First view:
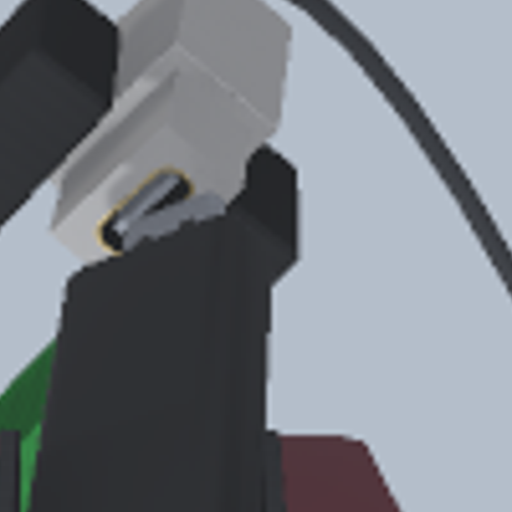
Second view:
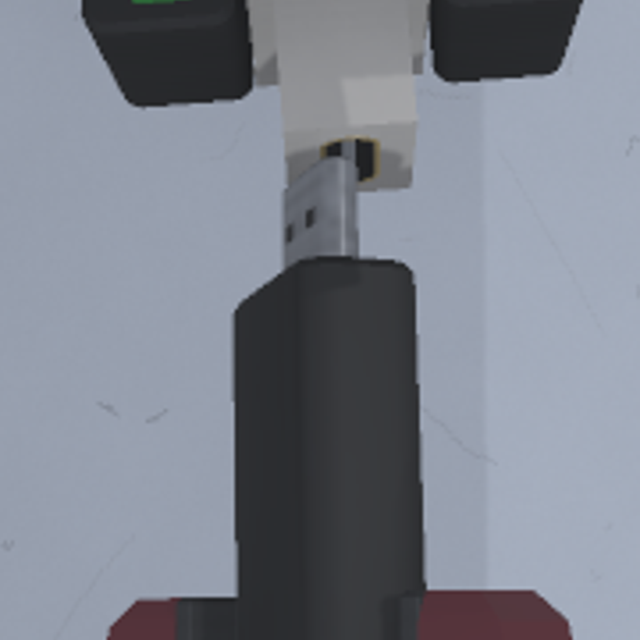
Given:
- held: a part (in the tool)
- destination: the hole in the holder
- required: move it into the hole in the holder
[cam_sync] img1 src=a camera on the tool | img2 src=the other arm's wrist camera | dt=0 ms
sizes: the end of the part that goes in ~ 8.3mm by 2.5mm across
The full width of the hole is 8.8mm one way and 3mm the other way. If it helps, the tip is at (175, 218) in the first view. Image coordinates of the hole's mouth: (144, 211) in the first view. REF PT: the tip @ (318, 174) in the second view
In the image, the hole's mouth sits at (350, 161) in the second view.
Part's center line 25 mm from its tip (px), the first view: (149, 451)
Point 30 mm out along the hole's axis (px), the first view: (87, 482)
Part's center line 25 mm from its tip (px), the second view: (328, 589)
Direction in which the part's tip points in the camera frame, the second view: [-0.04, -0.96, 0.29]
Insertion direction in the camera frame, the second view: [-0.09, -0.95, 0.28]
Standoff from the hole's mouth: 0.3 mm
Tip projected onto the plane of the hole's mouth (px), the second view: (318, 170)
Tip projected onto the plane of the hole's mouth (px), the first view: (176, 216)
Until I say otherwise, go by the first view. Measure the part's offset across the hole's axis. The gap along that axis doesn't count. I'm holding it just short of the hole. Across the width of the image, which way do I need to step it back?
To the left.
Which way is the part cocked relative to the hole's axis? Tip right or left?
Left
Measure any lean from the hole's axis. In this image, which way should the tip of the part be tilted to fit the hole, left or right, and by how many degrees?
Right, 3 degrees
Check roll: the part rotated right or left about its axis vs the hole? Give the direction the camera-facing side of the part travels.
Right
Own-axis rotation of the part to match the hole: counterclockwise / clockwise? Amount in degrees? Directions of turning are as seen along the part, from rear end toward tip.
Counterclockwise, 21°
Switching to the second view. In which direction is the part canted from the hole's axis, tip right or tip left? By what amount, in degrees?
Right, 3°
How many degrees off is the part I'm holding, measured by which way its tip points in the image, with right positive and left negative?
3°
